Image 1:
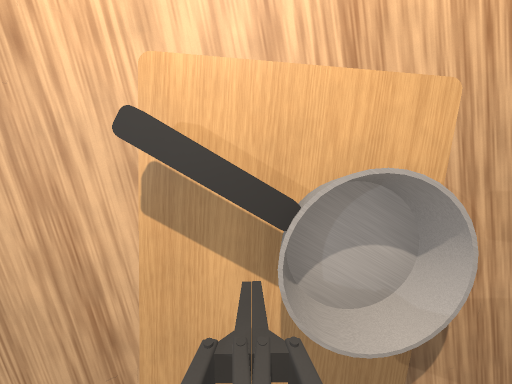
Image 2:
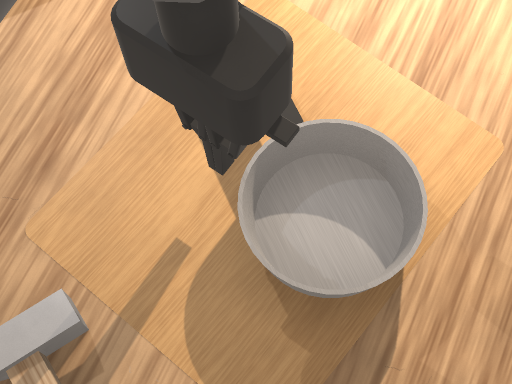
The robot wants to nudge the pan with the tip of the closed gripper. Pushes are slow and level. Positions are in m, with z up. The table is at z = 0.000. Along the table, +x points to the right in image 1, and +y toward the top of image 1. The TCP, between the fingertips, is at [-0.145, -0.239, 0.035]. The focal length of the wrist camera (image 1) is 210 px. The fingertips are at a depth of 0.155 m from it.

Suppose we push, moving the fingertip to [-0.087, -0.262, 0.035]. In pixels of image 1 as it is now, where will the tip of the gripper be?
[327, 317]

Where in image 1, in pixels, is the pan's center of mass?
[348, 246]

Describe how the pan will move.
It slides, and turns counterclockwise by about 25° (seen from above).

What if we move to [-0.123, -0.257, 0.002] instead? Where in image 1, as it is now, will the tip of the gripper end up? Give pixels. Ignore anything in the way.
[276, 286]

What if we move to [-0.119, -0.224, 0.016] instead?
[282, 258]

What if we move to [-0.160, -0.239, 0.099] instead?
[215, 381]

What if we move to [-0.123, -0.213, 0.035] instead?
[282, 256]
